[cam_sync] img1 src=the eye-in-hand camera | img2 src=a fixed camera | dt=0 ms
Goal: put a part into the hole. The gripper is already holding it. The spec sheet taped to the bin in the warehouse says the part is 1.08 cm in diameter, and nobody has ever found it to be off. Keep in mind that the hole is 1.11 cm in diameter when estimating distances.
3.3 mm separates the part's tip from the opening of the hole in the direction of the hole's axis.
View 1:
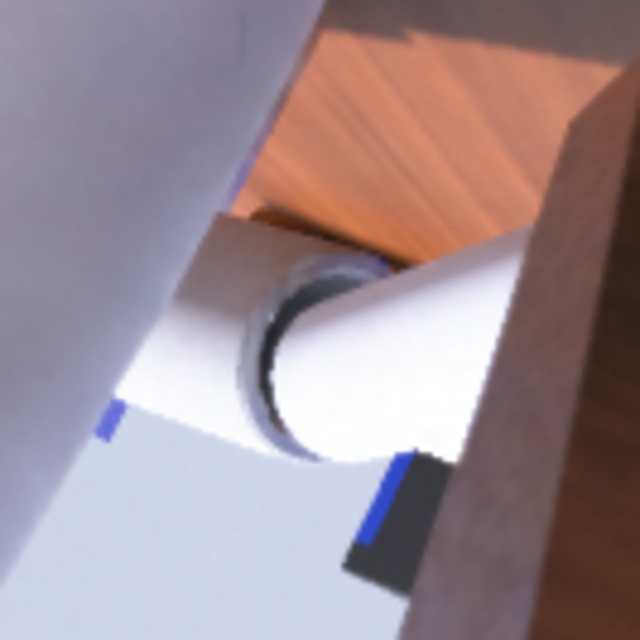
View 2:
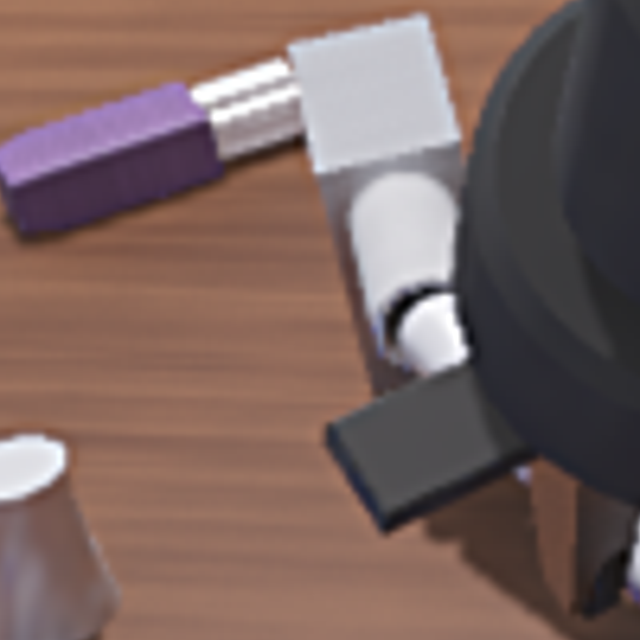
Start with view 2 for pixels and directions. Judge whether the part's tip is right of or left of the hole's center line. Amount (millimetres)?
Right, 0.7 mm

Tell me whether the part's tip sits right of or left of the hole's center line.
Right

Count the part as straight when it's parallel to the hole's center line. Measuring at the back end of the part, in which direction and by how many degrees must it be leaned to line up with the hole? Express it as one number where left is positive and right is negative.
+20°

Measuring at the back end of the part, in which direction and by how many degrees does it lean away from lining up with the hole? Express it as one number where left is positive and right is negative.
-20°

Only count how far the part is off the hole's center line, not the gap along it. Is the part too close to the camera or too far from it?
Too close

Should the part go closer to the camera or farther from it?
Farther

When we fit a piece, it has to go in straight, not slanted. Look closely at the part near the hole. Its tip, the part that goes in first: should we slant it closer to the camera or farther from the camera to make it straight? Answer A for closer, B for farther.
B

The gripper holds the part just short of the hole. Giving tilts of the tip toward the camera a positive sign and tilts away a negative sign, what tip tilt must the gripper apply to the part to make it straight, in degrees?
-12°
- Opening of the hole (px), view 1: x=334, y=358
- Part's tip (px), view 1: x=351, y=378
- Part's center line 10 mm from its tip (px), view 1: x=418, y=358
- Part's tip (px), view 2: x=435, y=329
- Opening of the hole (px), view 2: x=429, y=325
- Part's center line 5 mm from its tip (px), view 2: x=454, y=348
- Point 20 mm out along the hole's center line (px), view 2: x=446, y=396
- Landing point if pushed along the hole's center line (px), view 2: x=432, y=317
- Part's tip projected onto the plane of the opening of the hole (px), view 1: x=320, y=368

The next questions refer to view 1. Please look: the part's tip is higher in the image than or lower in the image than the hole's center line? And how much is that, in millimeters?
Lower, 0.9 mm
